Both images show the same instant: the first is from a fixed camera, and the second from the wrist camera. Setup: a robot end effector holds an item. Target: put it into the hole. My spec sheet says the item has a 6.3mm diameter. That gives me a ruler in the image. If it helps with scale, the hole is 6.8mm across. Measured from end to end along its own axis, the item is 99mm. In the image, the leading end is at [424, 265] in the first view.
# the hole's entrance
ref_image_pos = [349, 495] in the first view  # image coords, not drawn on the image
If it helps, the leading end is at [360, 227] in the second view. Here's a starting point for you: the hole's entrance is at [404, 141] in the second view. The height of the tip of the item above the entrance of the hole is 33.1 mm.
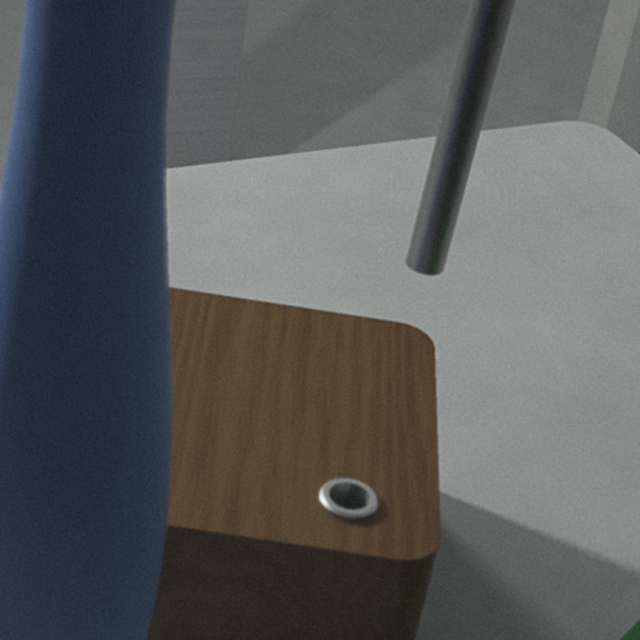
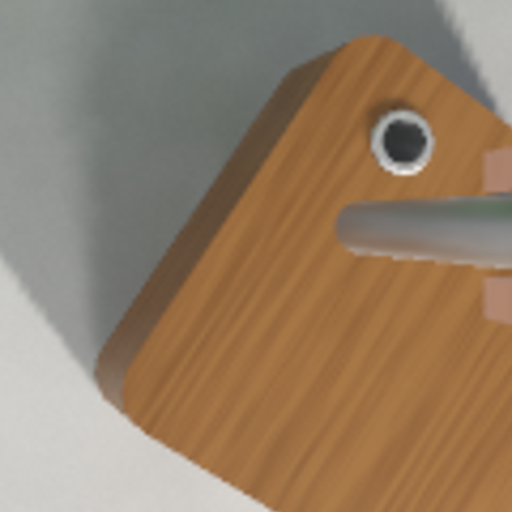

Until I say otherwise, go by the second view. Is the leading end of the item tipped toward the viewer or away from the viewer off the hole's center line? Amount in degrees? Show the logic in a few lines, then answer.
If it were straight, the item would be seen about 16° from end-on
It's seen about 13° from end-on
Its back end leans 16 - 13 = 3° toward the viewer, so its leading end points away from the viewer
Final answer: Away, 3°

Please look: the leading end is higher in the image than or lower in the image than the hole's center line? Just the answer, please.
Lower

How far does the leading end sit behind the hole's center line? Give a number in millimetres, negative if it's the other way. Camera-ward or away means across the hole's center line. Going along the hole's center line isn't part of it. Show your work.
The second view: leading end at [360, 227], hole at [404, 141]
The first view: leading end at [424, 265], hole at [349, 495]
Let g be the gap along the axis, d the offset away from the second view's camera, and s the offset downward in the second view
s ≈ 10.5 mm
In the second view it looks -7.5 mm out along the axis: 0.31 g + 0.95 d - 0.07 s = -7.5
In the first view it looks 38.5 mm out along the axis: 0.78 g - 0.47 d + 0.42 s = 38.5
Solving: g = 32.9 mm, d = -17.9 mm
Final answer: -17.9
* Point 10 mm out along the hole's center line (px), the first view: [359, 447]
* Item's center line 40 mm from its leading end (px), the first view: [484, 34]
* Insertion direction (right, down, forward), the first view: [-0.14, 0.83, 0.54]
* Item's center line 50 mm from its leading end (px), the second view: [485, 231]
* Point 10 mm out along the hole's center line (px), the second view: [426, 136]
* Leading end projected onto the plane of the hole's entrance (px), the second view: [296, 230]
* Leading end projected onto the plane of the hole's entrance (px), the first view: [388, 427]
